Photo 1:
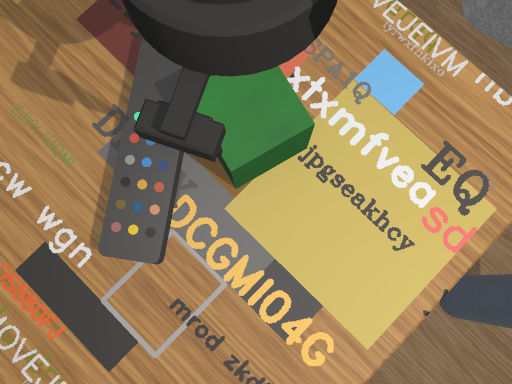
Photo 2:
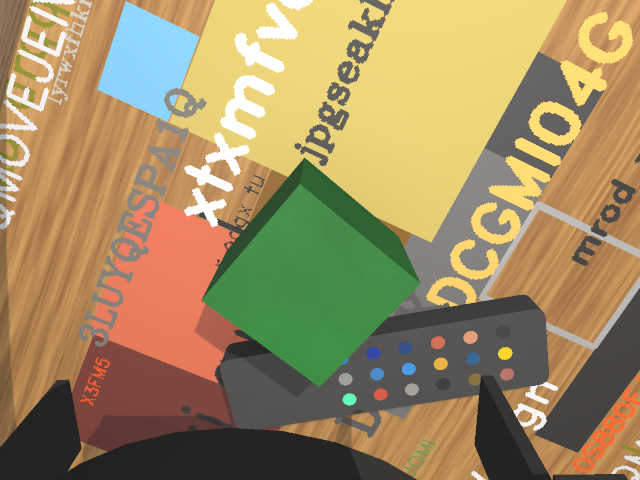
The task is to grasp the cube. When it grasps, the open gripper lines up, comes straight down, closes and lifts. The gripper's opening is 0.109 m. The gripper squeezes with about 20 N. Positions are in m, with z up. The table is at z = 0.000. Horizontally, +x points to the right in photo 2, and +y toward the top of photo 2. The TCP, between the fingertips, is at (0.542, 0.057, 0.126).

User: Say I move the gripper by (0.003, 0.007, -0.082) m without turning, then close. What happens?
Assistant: It's held firmly, and lifts cleanly.

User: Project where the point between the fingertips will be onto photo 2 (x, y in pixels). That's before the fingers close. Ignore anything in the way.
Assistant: (299, 276)

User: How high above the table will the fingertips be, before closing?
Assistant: 0.044 m
